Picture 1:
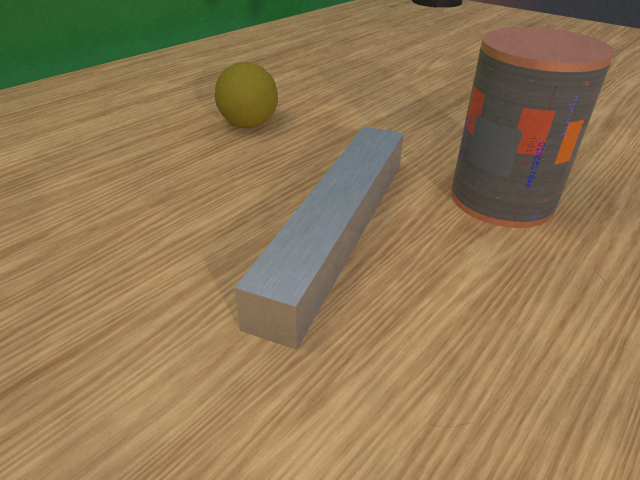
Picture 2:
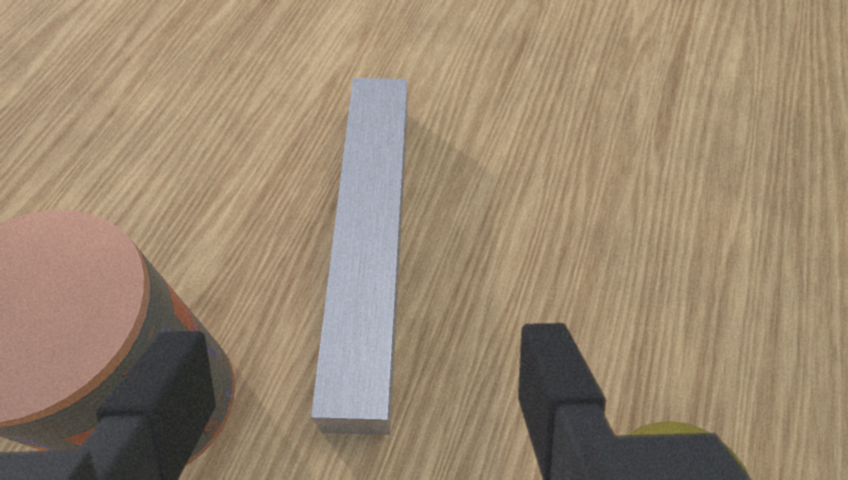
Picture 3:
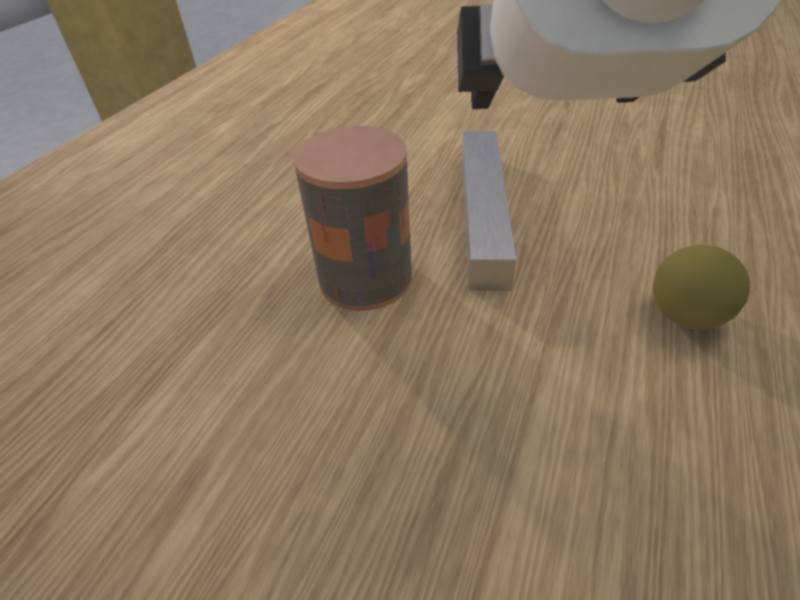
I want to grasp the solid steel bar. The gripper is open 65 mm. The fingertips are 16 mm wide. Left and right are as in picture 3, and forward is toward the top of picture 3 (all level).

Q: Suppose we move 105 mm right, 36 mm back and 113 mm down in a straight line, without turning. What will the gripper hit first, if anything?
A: Nothing
